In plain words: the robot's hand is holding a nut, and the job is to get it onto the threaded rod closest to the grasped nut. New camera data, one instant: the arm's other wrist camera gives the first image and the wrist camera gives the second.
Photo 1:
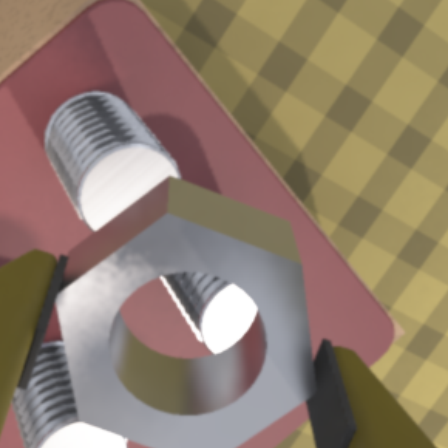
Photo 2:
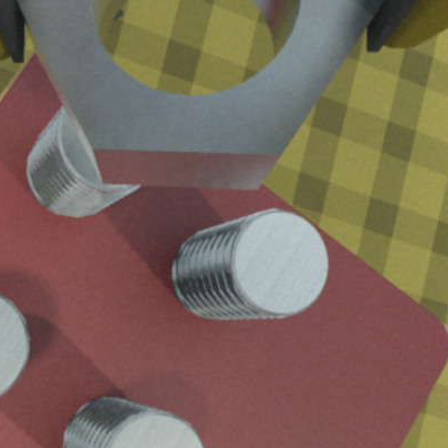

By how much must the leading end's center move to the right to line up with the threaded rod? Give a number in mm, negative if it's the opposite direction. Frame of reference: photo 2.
2.0
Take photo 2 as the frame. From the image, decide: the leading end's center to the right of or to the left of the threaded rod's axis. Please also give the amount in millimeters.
2.0 mm left
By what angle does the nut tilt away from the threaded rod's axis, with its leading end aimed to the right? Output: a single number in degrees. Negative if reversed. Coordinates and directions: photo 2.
20
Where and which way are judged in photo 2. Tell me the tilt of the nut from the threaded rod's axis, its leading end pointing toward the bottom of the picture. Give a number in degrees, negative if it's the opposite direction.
1
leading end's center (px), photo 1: (187, 294)
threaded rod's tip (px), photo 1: (131, 195)
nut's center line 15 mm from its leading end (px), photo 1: (187, 330)
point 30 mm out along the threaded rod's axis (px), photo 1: (173, 259)
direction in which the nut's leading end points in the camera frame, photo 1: [0.00, -0.31, 0.95]
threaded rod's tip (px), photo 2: (112, 135)
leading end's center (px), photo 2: (186, 57)
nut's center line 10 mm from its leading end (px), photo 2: (190, 29)
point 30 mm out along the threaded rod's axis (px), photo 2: (164, 90)
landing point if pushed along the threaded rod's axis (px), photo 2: (103, 134)
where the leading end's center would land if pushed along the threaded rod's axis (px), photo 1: (122, 193)
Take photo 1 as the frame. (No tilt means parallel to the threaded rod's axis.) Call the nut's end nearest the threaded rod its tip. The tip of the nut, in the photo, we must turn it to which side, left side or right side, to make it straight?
left
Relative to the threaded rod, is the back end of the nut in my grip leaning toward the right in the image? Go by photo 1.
No
